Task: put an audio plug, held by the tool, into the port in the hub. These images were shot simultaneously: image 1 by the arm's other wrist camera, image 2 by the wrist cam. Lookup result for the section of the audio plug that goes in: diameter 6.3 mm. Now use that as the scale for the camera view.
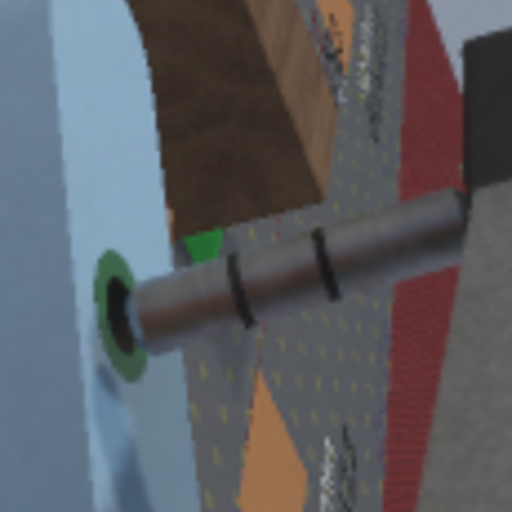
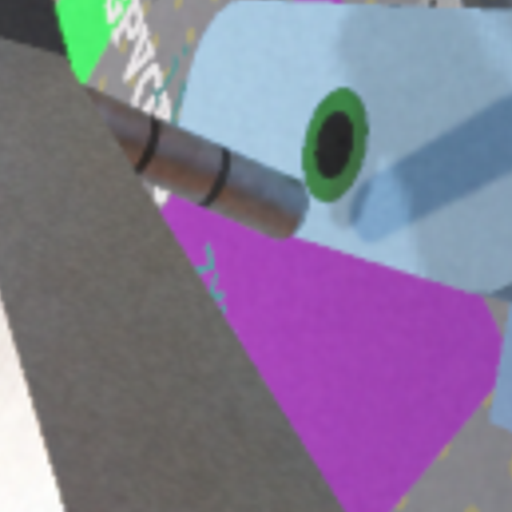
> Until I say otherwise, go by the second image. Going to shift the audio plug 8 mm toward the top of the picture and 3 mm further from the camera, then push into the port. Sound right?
No. Swing the audio plug's rear end 8 deg toward the bottom of the picture and 6 deg nearer to the camera, pivoting on its tip. Then make that move, and push it straight in.
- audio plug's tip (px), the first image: [134, 322]
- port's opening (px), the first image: [121, 315]
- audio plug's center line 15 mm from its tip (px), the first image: [305, 271]
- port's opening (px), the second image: [334, 144]
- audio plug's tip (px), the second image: [297, 213]
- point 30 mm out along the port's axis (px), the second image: [61, 68]
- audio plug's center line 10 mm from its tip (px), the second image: [205, 173]
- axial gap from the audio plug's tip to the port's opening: 4 mm
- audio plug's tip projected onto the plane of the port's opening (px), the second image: [334, 224]
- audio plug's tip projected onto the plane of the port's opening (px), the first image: [89, 333]

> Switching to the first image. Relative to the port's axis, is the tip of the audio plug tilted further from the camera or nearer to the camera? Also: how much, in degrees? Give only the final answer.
10 deg nearer
